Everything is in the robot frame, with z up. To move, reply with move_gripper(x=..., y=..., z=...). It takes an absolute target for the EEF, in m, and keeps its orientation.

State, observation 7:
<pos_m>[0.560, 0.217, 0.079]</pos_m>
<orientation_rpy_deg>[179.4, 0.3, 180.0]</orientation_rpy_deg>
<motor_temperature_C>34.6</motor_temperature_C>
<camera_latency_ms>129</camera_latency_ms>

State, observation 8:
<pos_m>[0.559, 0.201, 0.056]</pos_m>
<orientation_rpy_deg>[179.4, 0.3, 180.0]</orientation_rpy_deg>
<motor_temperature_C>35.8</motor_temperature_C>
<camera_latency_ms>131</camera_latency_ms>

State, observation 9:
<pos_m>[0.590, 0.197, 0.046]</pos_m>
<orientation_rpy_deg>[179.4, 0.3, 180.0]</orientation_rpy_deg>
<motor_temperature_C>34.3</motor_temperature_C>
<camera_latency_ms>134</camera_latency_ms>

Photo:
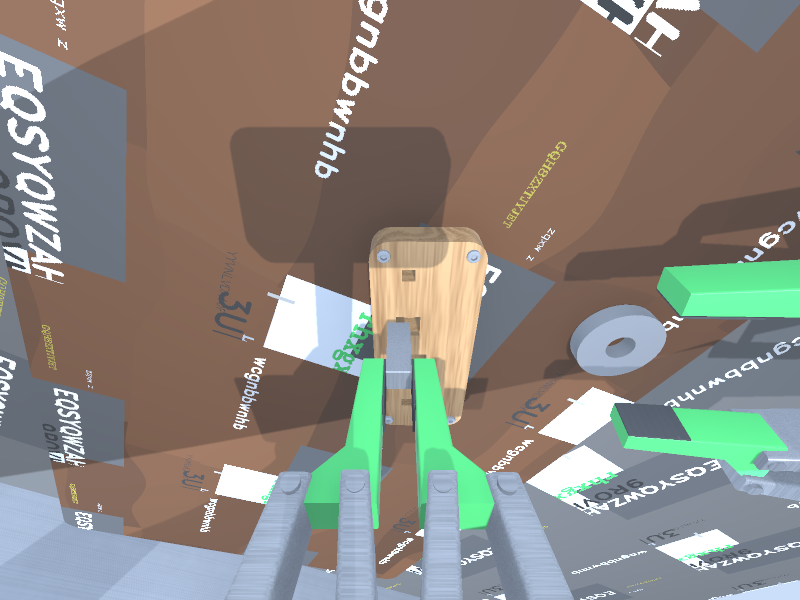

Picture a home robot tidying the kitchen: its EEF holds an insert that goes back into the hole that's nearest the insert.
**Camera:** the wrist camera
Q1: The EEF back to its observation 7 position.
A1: move_gripper(x=0.560, y=0.217, z=0.079)
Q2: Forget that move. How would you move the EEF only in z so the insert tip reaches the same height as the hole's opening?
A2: move_gripper(x=0.590, y=0.197, z=0.043)
